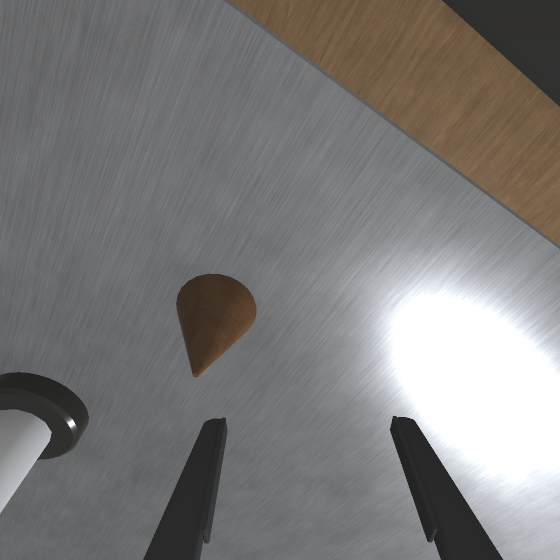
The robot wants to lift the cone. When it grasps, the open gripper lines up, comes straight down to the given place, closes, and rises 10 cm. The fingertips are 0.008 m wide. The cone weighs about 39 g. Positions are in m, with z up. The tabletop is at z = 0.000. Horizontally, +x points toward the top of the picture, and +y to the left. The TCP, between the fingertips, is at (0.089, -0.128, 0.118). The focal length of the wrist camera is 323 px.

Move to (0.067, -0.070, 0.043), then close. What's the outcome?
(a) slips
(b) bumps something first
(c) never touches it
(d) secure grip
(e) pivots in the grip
d

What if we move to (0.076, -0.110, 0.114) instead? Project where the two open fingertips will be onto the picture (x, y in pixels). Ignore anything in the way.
(185, 439) and (338, 438)

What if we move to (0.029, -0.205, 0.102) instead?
(390, 477) and (513, 476)
